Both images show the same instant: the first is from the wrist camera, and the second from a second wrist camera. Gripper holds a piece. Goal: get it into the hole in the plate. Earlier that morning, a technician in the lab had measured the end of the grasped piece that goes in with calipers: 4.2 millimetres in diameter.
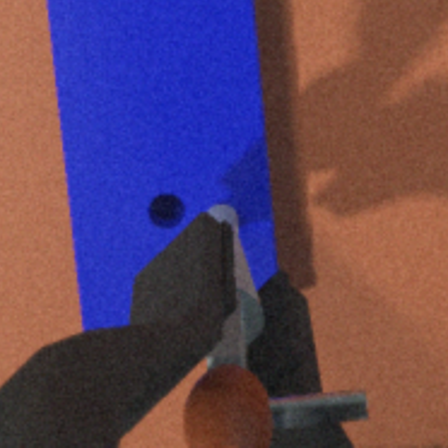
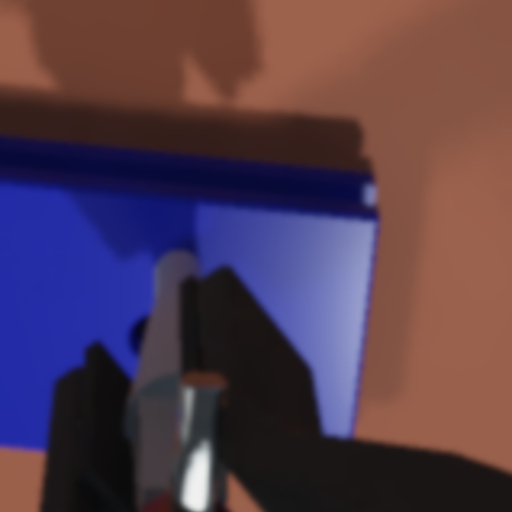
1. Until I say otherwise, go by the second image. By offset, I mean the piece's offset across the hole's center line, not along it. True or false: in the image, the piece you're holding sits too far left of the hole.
False

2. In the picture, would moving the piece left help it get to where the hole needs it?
Yes

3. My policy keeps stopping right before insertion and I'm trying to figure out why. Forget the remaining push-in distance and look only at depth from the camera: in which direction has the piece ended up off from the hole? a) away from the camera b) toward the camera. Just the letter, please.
b

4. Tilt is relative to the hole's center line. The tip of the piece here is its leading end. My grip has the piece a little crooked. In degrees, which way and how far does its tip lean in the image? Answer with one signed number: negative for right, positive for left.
5°
